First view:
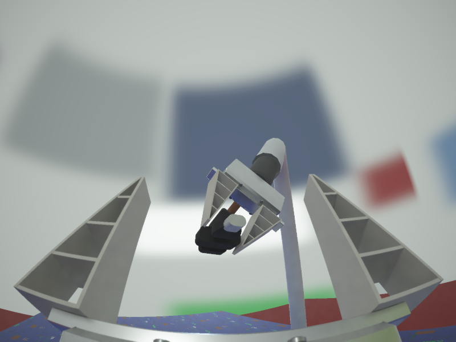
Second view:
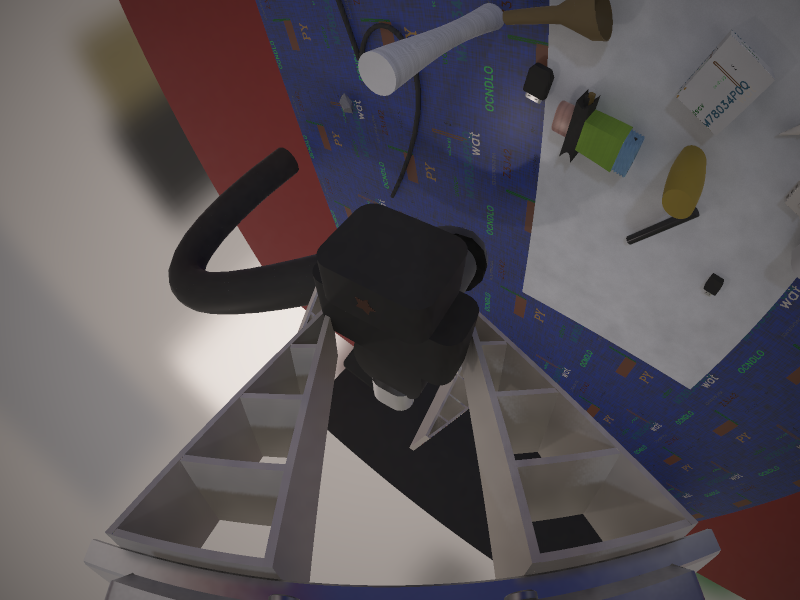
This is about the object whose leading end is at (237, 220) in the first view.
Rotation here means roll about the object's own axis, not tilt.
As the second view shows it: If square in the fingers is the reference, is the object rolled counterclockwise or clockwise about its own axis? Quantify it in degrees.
clockwise, 32°
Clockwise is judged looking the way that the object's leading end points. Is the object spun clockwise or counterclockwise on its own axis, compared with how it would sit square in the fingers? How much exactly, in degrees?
clockwise, 32°
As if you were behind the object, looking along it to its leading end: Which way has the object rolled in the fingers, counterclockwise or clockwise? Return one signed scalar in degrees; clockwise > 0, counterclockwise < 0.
32
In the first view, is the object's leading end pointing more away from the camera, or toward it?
toward
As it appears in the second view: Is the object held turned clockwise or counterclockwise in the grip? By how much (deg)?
clockwise, 32°
